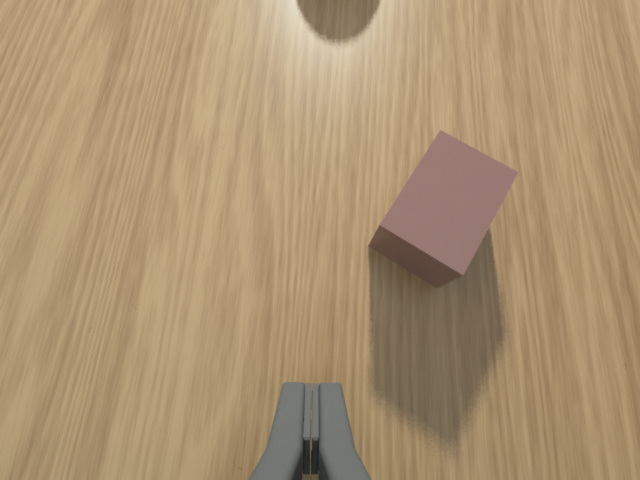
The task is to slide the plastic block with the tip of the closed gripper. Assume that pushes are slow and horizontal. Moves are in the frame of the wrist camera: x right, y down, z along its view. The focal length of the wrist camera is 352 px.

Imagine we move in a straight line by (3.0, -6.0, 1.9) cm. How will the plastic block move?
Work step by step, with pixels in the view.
The push goes from (311, 399) to (396, 204).
In the view, it goes mostly up.
The center of mass is at (438, 211). Projected to the push's height, it's at (435, 214).
The push's line passes left of the center of mass.
Pushing up, left of the center of mass, turns it clockwise.
Answer: It slides, and turns clockwise by about 30° (seen from above).
